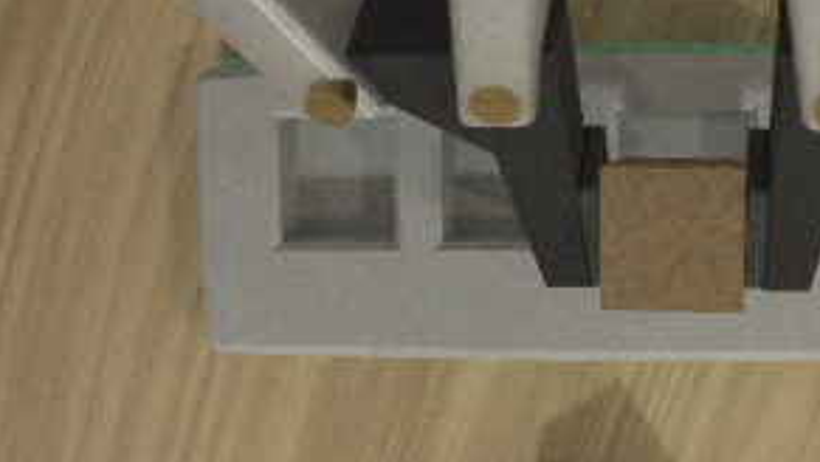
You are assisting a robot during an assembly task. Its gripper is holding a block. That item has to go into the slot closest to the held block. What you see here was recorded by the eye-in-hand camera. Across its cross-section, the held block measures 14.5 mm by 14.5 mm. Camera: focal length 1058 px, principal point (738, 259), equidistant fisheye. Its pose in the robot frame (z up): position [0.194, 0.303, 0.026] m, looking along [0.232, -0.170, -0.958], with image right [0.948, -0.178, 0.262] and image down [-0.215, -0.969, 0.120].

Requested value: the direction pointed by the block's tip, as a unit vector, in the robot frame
[0.26, -0.04, -0.97]
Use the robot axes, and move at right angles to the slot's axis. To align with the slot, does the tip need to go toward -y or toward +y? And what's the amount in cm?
+y, 0.45 cm
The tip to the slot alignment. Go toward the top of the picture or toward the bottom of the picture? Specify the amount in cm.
Up, 0.46 cm
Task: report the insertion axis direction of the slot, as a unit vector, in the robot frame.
[0.24, -0.05, -0.97]
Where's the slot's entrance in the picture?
(683, 176)
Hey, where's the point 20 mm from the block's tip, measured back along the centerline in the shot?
(673, 236)
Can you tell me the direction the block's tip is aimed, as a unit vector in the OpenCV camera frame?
[0.00, -0.14, 0.99]
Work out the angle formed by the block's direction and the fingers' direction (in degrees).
41°
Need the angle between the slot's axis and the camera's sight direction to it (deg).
3°
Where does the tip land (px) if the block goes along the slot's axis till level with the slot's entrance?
(685, 212)
